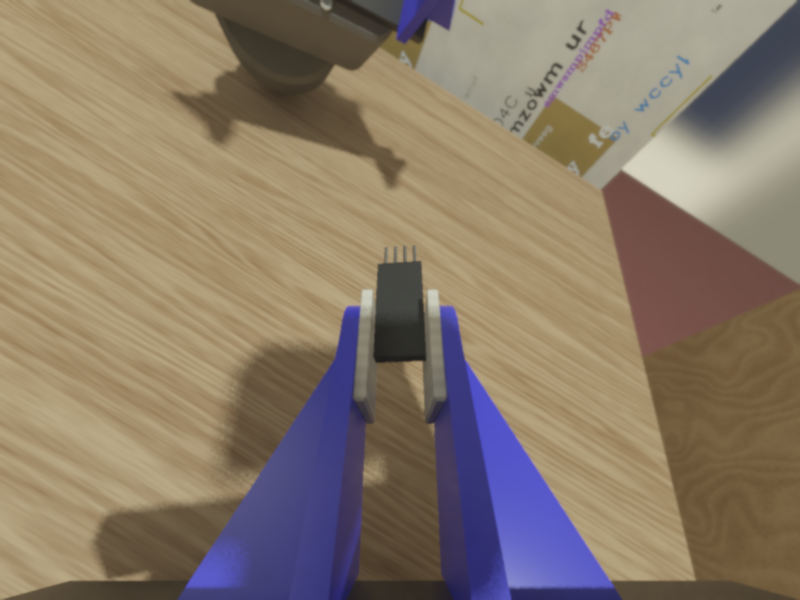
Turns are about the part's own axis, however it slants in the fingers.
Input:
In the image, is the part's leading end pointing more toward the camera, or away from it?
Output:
away
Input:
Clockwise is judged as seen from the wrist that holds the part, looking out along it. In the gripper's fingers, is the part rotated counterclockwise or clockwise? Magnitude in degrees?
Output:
6° counterclockwise
